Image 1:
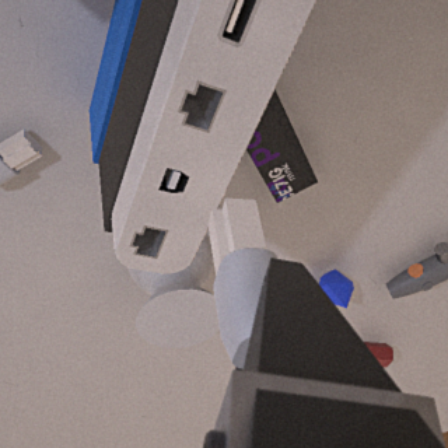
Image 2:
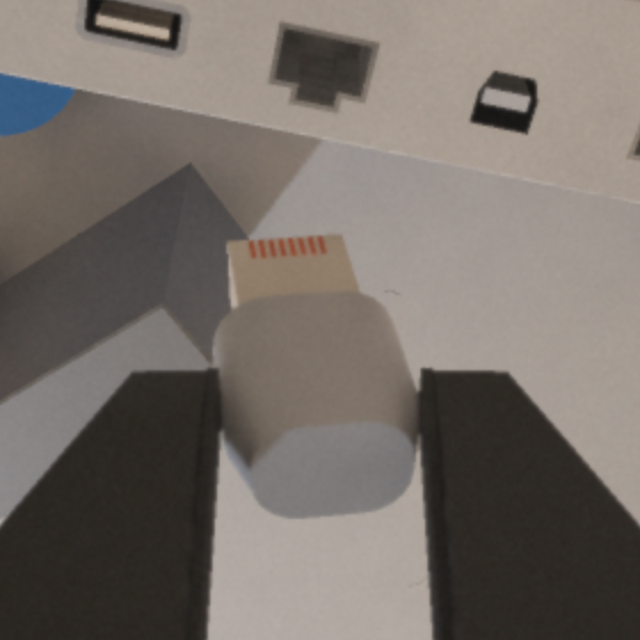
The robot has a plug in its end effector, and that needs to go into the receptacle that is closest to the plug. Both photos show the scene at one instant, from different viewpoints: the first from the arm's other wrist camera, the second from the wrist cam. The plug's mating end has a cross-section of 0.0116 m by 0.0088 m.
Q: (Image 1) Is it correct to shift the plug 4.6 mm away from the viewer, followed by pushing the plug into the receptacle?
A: Not yet. Tilt the plug's tail end 4 degrees to the right and 7 degrees toward the viewer, pivoting on its leading end. Turn it 12 degrees clockwise, as seen from its tail end. Then make that move, and guide it straight in.
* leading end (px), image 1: x=234, y=217
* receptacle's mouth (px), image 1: x=203, y=107
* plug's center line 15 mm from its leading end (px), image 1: x=245, y=272
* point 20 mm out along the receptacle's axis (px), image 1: x=216, y=149
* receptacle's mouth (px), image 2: x=323, y=63
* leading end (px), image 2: x=285, y=265
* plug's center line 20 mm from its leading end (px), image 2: x=311, y=376
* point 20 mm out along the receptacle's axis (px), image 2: x=323, y=121
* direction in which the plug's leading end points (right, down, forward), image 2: [-0.14, -0.61, 0.78]
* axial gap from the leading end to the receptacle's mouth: 51.8 mm
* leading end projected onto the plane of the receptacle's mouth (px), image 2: x=293, y=79
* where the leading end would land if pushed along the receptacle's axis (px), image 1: x=197, y=93
